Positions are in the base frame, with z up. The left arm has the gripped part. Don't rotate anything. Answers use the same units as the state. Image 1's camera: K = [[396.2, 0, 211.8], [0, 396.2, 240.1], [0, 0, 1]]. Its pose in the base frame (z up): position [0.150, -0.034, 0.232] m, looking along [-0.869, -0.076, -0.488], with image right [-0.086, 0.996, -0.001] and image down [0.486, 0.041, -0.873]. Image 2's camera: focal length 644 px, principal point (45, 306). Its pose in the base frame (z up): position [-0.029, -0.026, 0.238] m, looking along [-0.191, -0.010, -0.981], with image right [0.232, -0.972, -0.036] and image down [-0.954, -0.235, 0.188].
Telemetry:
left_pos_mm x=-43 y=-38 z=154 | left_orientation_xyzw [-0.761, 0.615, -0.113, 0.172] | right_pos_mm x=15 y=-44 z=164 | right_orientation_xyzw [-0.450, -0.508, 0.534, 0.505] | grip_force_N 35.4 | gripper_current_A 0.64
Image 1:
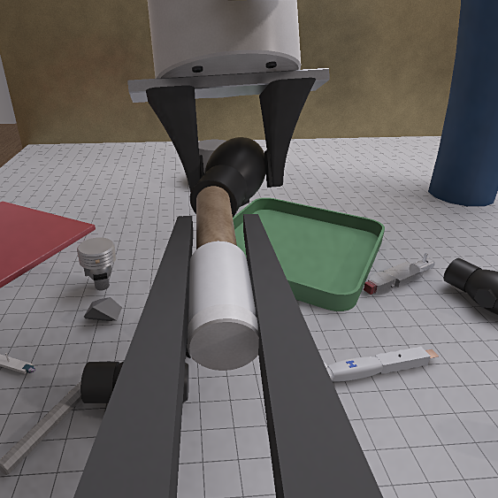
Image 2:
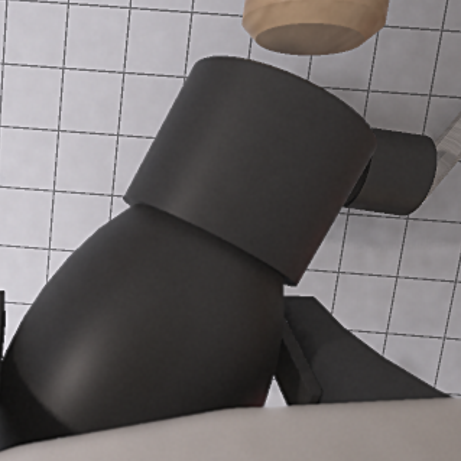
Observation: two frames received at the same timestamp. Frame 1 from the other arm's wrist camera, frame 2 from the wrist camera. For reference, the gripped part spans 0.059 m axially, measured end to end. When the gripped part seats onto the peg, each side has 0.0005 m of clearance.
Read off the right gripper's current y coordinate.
-44
